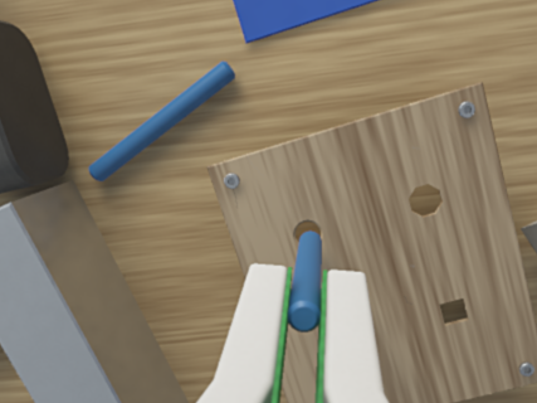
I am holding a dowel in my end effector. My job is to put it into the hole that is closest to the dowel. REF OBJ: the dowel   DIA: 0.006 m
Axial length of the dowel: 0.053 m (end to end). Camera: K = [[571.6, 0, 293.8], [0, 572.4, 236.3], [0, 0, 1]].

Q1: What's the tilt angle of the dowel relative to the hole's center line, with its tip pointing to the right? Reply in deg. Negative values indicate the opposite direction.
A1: 0

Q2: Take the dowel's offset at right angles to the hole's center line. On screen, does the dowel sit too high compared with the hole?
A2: No

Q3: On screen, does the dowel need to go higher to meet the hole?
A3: Yes

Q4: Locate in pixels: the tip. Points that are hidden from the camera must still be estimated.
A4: (310, 241)

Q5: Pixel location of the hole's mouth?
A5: (308, 234)

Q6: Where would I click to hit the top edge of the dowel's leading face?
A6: (310, 233)

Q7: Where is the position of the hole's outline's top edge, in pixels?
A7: (308, 221)

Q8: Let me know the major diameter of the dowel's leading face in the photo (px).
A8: 17

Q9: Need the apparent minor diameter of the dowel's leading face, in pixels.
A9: 16

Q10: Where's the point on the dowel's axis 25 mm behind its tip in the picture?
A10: (308, 270)

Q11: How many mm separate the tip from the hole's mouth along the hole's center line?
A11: Unclear when looking along the axis: about 0 to 10 mm. A look from the side would settle it.

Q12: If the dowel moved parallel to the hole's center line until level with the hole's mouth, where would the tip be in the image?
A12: (310, 237)

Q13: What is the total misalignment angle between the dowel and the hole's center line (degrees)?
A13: 0
